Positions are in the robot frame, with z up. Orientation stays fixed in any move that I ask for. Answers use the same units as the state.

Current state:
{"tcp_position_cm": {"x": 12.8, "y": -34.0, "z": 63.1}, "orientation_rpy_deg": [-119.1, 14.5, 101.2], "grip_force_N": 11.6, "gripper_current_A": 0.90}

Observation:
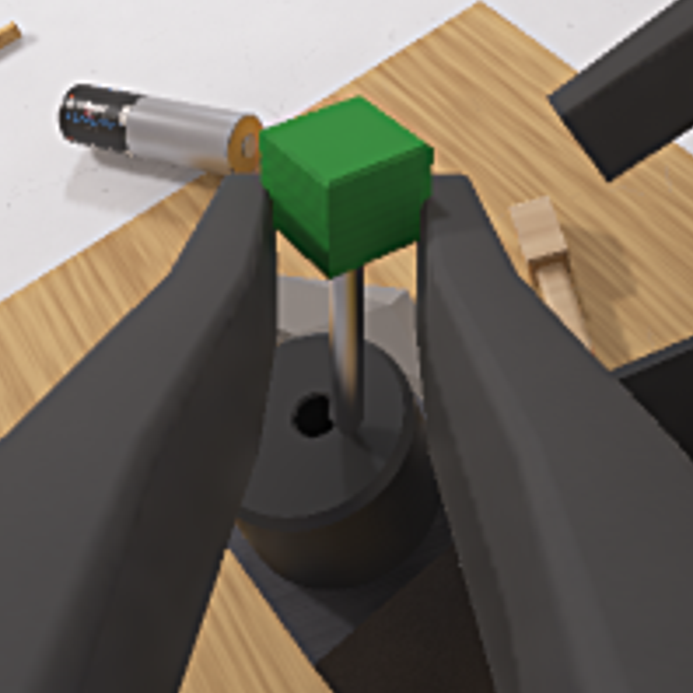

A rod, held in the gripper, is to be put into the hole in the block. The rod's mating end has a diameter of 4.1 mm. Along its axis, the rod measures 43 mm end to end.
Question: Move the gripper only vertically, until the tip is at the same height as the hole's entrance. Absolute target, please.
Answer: {"x": 12.8, "y": -34.0, "z": 63.0}
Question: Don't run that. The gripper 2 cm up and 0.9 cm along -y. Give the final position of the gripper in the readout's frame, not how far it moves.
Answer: {"x": 12.8, "y": -34.9, "z": 65.1}
